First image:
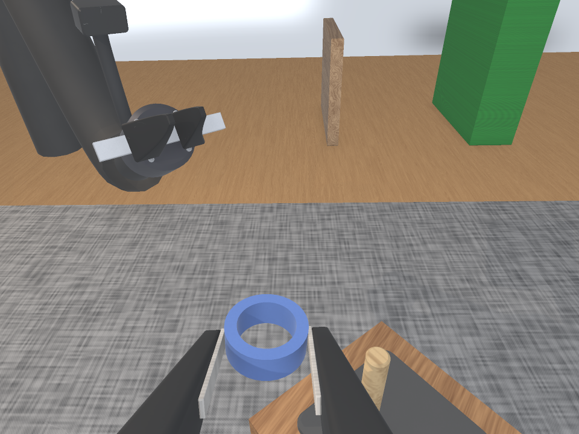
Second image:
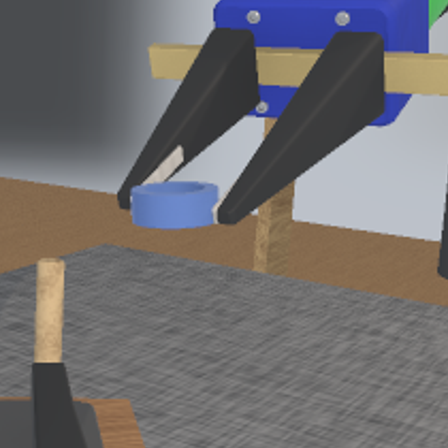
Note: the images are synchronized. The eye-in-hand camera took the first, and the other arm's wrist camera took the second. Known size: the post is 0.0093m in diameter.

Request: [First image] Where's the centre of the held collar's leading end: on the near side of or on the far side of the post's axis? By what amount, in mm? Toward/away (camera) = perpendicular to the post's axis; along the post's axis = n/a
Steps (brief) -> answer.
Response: The first image: leading end at (266, 345), post at (378, 355)
The second image: leading end at (175, 220), post at (51, 260)
Let g be the gap along the axis, d the offset away from the first image's camera, and s the offset to the right in the first image
s ≈ -39.6 mm
In the first image it looks -6.4 mm out along the axis: 0.6 g + 0.78 d + 0.17 s = -6.4
In the second image it looks 13.8 mm out along the axis: 0.97 g - 0.18 d + 0.16 s = 13.8
Solving: g = 18.2 mm, d = -13.6 mm
Final answer: near side, 13.6 mm
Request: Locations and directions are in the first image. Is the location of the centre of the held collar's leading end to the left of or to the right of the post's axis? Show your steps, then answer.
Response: Leading end at (266, 345), post at (378, 355)
Gap along the axis ≈ 18.2 mm
Pushed straight on, it lands at (269, 376)
Its miss has a component of 108.0 px left
Scale that way ≈ 2.73 px/mm
Offset = 108.0 / 2.73 = 39.6 mm
Final answer: left
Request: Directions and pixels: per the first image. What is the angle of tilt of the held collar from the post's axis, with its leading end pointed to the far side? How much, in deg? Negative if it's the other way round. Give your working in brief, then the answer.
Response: Leading end at (266, 345)
10 mm back along its center line: (266, 324)
If it were straight, that would be at (264, 325)
The difference has a component of 1.2 px to the far side
At about 2.56 px/mm, that's 1.2 / 2.56 = 0.5 mm
Its top leans asin(0.5 / 10) = 3° that way, so its leading end points to the near side
Final answer: -3
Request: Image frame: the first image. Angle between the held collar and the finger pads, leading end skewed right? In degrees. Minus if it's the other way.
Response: -4
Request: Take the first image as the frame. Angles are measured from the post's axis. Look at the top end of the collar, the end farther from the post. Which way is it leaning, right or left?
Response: Right
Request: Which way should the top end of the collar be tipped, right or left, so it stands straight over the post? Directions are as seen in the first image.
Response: It should be tipped left.
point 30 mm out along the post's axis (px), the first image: (388, 300)
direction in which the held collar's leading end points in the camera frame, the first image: [-0.05, 0.84, 0.54]
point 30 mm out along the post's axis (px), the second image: (54, 171)
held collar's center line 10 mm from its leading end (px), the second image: (174, 189)
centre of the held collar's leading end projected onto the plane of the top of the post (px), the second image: (171, 276)
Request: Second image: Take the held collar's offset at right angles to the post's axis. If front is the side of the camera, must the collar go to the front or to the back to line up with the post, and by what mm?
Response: To the back, 14.0 mm.
